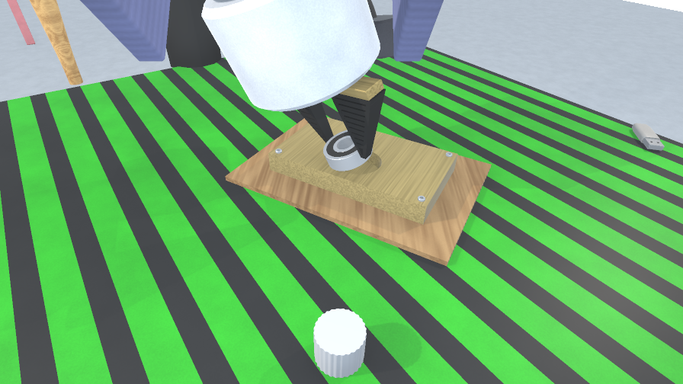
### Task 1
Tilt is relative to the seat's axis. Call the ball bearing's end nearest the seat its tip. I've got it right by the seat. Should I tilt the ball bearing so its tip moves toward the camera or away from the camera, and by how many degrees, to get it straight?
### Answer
Tip toward the camera, 5.4°
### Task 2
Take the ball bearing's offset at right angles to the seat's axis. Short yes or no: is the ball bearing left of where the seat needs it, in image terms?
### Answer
Yes
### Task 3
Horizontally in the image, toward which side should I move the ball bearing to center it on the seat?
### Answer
The right.
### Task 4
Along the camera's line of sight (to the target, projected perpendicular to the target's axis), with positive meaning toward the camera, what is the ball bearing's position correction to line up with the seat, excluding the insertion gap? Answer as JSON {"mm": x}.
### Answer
{"mm": -5}
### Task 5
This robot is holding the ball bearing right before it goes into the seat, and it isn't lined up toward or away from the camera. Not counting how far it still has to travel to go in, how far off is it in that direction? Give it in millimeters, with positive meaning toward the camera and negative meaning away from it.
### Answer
+5 mm
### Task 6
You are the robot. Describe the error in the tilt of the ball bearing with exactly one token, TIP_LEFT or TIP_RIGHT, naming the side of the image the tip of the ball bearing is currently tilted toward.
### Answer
TIP_RIGHT
